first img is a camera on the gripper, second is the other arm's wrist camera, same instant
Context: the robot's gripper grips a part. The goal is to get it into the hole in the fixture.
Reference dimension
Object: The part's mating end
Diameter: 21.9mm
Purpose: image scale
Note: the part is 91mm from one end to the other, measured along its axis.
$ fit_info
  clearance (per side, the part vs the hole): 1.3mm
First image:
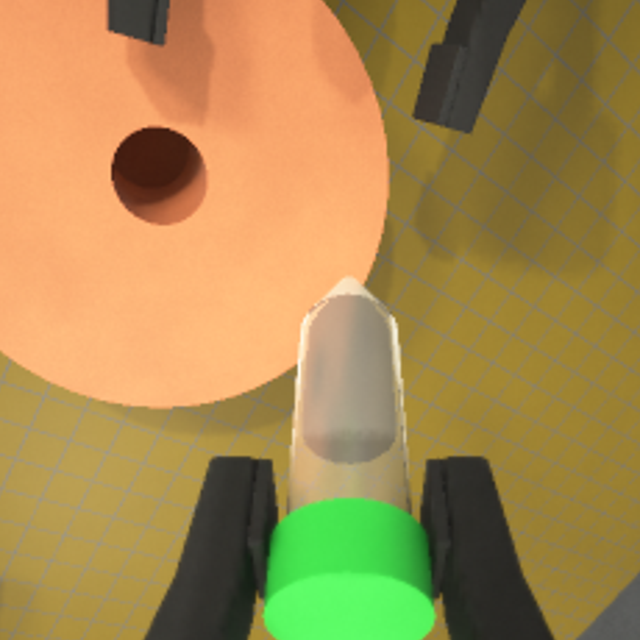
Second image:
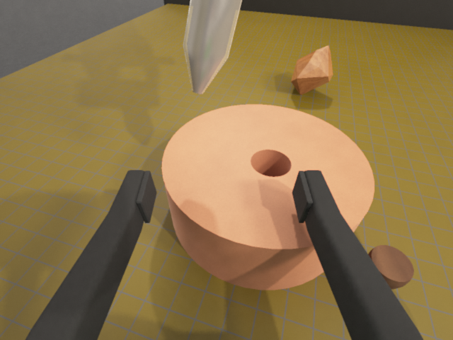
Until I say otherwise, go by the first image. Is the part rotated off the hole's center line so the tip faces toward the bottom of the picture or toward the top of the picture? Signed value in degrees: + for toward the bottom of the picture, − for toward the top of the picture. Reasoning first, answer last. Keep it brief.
Tip at [349, 286]
50 mm back along its center line: [349, 430]
If it were straight, that would be at [431, 382]
The difference has a component of 44.4 px toward the bottom of the picture
At about 4.47 px/mm, that's 44.4 / 4.47 = 9.9 mm
Its tail end leans asin(9.9 / 50) = 11° that way, so its tip points toward the top of the picture
Answer: -11
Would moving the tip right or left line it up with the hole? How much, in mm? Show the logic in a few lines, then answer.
Tip at [349, 286], hole at [160, 177]
Gap along the axis ≈ 40.5 mm
Pushed straight in, it lands at [306, 236]
Its miss has a component of 139.0 px right
Scale that way ≈ 3.6 px/mm
Offset = 139.0 / 3.6 = 38.6 mm
Answer: 38.6 mm left
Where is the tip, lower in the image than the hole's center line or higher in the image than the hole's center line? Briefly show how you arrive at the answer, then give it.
Tip at [349, 286], hole at [160, 177]
Gap along the axis ≈ 40.5 mm
Pushed straight in, it lands at [306, 236]
Its miss has a component of 71.5 px toward the bottom of the picture
Scale that way ≈ 3.72 px/mm
Offset = 71.5 / 3.72 = 19.2 mm
Answer: lower
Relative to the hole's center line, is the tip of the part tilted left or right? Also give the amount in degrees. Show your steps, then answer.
Tip at [349, 286]
50 mm back along its center line: [349, 430]
If it were straight, that would be at [431, 382]
The difference has a component of 75.2 px left
At about 4.96 px/mm, that's 75.2 / 4.96 = 15.2 mm
Its tail end leans asin(15.2 / 50) = 18° that way, so its tip points right
Answer: 18° right
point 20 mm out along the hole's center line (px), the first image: [168, 197]
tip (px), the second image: [197, 92]
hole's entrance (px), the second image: [270, 162]
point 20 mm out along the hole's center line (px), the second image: [276, 135]
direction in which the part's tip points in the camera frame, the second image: [-0.25, 0.86, 0.45]
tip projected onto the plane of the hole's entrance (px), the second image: [201, 153]
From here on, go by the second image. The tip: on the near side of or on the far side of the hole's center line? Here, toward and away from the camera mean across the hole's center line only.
far side
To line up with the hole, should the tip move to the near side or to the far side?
near side
